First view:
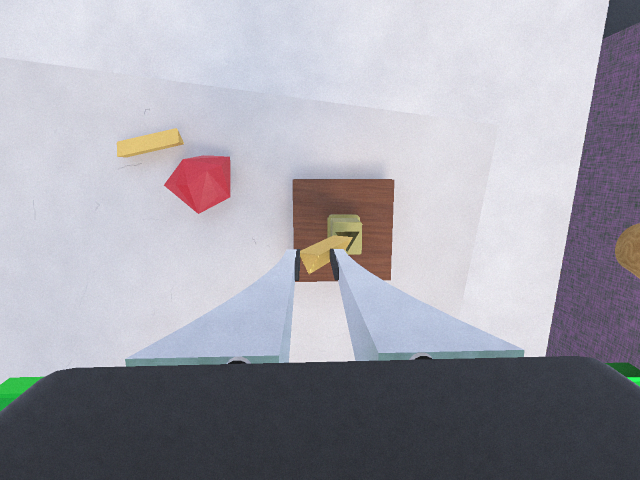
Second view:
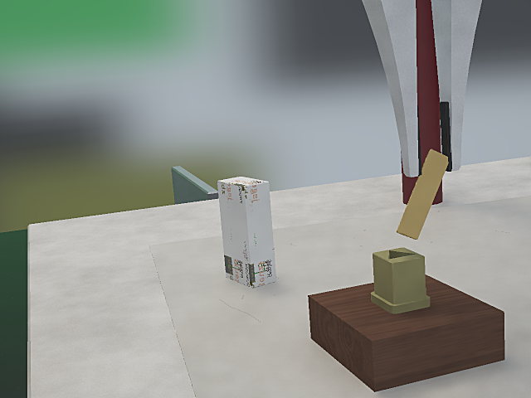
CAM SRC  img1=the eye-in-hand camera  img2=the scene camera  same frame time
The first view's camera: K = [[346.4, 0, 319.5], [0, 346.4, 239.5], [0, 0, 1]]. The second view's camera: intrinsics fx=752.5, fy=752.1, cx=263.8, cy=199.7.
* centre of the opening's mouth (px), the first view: (347, 238)
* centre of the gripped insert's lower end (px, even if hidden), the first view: (343, 241)
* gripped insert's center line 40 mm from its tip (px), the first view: (314, 257)
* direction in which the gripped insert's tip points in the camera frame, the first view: [0.45, -0.21, 0.87]
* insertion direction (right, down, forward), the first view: [-0.04, -0.19, 0.98]
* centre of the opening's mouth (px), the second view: (398, 254)
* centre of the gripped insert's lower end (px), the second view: (403, 234)
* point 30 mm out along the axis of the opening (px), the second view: (395, 198)
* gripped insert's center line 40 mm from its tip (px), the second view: (432, 164)
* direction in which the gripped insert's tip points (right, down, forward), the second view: [-0.38, 0.93, -0.01]
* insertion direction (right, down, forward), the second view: [0.08, 0.98, 0.20]
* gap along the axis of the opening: 10.0 mm
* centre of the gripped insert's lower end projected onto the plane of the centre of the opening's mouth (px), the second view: (404, 253)
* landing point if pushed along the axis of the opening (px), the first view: (341, 239)
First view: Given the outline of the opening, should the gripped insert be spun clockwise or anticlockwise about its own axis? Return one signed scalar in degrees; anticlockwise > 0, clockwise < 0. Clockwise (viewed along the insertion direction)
0
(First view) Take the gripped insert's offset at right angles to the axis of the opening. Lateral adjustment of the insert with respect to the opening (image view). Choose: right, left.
Right
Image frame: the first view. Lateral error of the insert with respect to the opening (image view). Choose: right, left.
Left
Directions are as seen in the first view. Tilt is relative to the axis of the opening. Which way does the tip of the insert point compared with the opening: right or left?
Right
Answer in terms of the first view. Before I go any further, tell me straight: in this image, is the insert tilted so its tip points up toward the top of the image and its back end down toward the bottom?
Yes
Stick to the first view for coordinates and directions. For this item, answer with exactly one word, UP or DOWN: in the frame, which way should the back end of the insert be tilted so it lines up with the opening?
UP
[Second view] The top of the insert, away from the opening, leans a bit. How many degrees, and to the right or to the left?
24° to the right
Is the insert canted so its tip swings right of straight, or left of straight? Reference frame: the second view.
Left
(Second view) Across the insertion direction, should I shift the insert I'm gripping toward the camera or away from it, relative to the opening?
I should shift it toward the camera.
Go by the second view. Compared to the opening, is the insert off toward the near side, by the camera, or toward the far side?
Toward the far side, 1.9 mm.
